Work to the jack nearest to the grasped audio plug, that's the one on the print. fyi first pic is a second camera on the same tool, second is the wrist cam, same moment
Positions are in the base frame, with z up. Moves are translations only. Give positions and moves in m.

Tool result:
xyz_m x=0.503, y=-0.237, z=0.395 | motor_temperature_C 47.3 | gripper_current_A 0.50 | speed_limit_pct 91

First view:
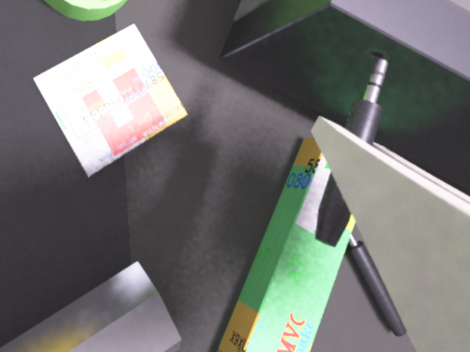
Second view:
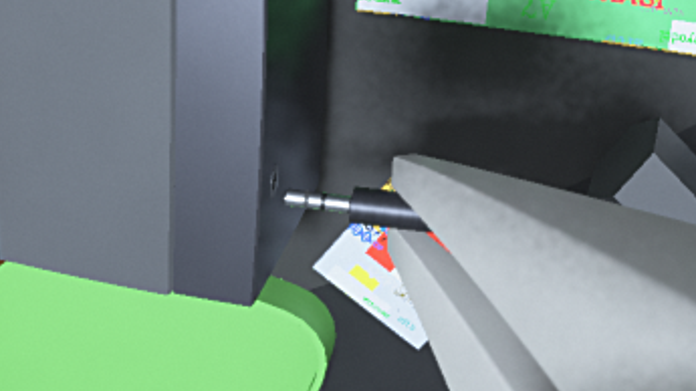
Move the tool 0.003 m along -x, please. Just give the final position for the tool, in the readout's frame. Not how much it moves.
x=0.500, y=-0.237, z=0.395
